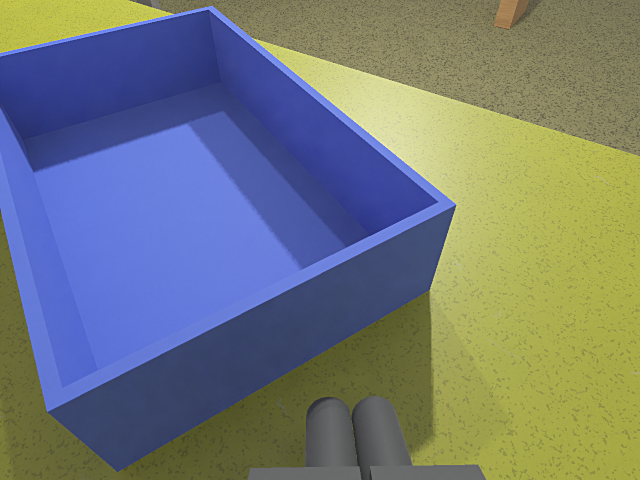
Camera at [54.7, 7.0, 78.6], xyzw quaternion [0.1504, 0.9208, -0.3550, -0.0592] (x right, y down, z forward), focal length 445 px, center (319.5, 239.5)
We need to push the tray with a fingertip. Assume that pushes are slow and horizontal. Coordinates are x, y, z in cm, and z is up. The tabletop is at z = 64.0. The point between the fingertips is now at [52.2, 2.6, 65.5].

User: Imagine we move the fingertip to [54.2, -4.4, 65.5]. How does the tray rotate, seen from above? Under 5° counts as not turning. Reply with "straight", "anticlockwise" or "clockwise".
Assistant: straight

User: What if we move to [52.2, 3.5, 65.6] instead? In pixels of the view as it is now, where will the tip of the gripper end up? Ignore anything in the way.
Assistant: [362, 446]

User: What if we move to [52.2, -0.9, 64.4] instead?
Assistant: [313, 334]

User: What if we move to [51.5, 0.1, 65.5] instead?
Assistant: [345, 336]
